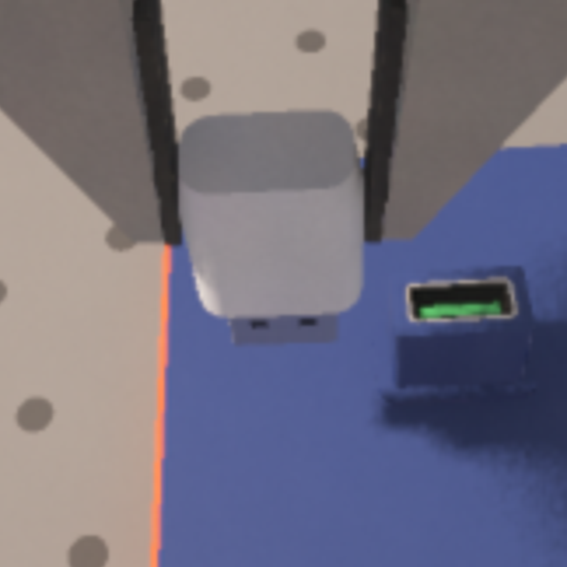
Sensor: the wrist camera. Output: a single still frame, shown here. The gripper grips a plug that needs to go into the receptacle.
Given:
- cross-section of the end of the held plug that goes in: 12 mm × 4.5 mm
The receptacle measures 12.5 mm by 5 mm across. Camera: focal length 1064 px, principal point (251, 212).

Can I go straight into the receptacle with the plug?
No. Tilt the plug's tail end 6.5 degrees away from the camera, pivoting on its tip. Shift the plug 2.1 cm right and 1.0 cm away from the camera. Then push it straight in.
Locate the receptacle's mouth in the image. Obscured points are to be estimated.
(460, 300)
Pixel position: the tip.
(285, 326)
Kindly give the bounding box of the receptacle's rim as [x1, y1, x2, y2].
[408, 281, 514, 320]
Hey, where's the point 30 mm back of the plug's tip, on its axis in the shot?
(270, 187)
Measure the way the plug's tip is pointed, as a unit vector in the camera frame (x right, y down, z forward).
[0.07, 0.52, 0.85]
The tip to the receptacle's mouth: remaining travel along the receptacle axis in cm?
0.9 cm
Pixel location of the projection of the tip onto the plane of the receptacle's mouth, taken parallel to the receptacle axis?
(289, 363)
